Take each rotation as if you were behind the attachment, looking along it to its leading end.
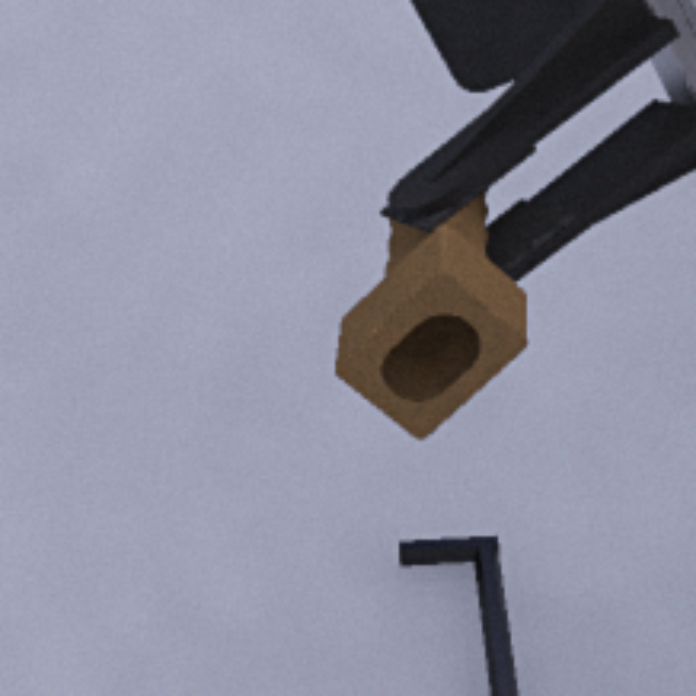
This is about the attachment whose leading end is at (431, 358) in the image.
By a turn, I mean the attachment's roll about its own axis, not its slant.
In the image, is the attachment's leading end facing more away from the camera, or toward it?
toward
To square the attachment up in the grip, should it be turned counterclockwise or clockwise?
counterclockwise
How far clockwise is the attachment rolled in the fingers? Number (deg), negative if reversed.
19
